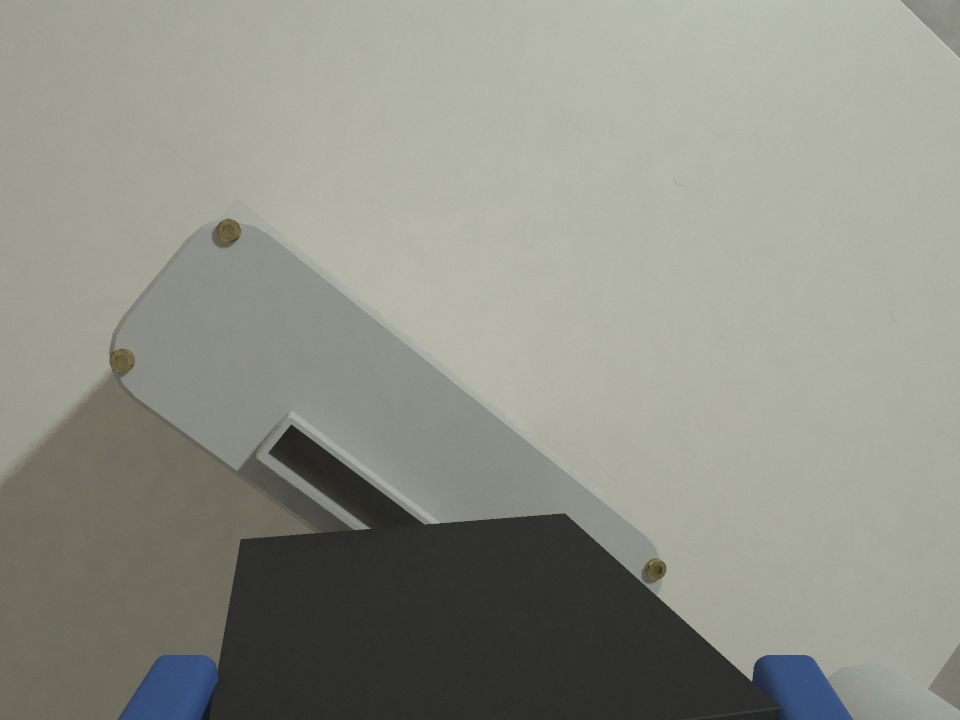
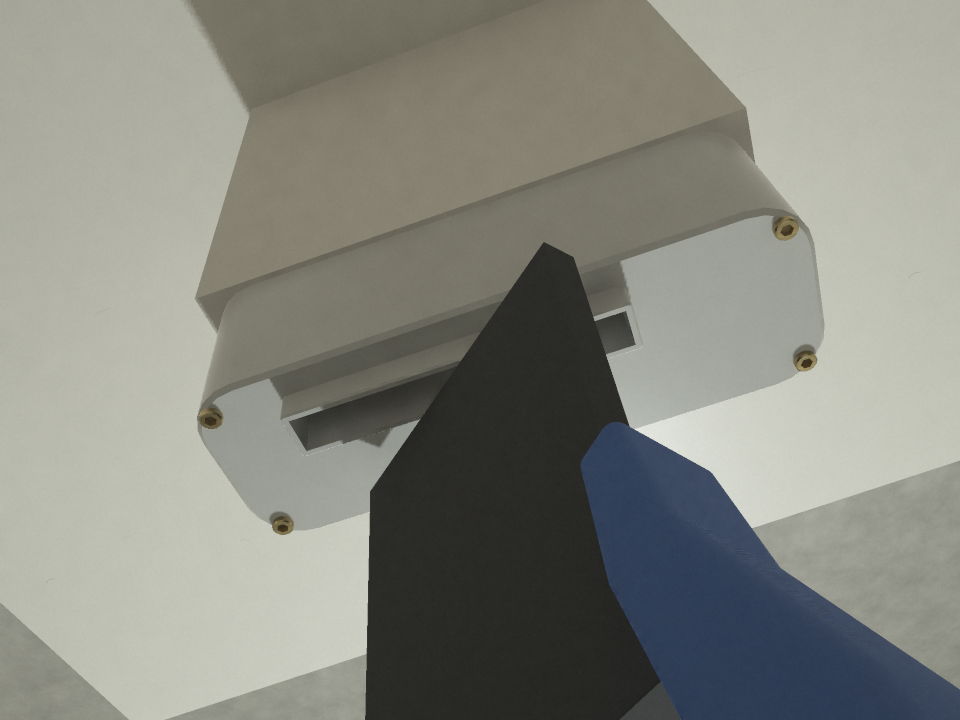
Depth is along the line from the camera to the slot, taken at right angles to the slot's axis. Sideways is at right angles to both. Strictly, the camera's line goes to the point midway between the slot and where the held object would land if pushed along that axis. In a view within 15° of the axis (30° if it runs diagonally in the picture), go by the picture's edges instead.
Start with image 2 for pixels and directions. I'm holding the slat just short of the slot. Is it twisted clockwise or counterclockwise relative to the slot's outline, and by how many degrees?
Counterclockwise, 40.7 degrees.

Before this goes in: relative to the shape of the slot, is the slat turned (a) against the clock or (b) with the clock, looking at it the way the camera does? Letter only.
a

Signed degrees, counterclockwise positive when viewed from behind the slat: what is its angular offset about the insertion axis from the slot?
+40.7
